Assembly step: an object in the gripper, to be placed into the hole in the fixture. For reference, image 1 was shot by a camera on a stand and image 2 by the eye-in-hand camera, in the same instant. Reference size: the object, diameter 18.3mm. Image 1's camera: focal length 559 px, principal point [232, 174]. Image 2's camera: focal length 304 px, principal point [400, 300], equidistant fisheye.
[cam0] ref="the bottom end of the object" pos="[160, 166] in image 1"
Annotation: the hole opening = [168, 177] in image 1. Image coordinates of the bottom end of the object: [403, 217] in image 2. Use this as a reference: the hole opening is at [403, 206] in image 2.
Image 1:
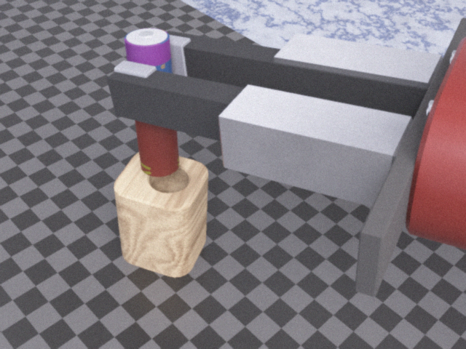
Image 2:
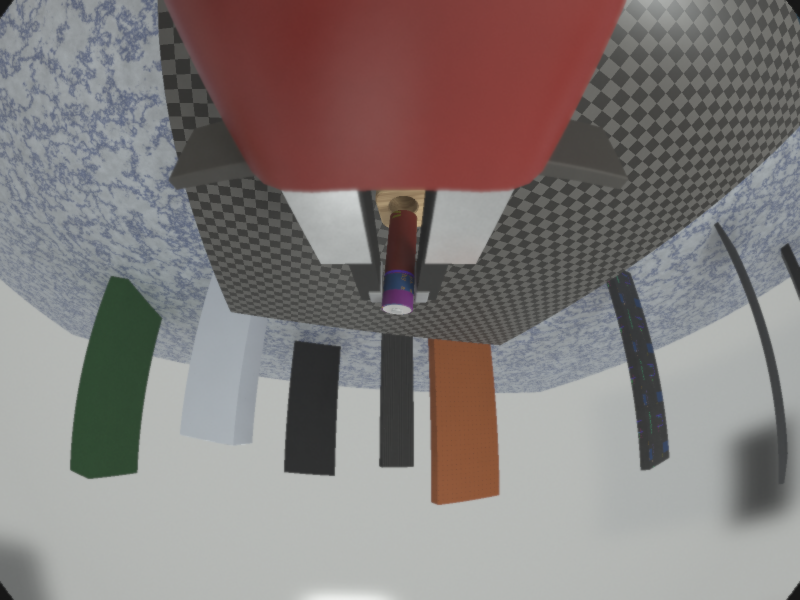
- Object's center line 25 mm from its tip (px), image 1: [155, 120]

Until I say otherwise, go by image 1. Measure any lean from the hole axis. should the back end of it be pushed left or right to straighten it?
right

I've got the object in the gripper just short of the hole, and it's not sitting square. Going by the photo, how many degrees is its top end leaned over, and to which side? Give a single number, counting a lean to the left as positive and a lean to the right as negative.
3°
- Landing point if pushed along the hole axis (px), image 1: [160, 174]

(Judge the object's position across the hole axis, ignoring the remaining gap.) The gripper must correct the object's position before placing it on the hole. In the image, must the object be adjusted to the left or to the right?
To the right

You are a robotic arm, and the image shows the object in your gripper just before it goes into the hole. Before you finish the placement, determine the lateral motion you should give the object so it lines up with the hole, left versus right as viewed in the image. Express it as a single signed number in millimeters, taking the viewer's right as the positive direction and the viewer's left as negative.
+4 mm

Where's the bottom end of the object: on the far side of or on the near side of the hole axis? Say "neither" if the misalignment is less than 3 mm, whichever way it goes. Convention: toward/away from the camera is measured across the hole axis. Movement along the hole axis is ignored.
neither

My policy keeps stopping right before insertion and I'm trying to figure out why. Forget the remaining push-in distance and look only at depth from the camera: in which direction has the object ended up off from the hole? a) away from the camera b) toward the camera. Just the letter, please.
a
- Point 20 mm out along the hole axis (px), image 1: [168, 146]
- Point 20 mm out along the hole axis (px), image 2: [403, 229]
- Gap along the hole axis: 6 mm

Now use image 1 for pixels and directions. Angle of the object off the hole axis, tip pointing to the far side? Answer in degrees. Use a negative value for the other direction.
-6

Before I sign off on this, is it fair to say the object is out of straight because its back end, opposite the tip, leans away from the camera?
Yes
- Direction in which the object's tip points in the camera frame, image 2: [0.06, -0.93, 0.35]
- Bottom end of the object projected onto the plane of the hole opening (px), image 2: [403, 211]

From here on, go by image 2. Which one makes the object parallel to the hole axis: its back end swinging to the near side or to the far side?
Near side

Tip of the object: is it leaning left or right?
Right.

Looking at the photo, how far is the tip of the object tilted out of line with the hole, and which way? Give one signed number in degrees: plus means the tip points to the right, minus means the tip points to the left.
4°
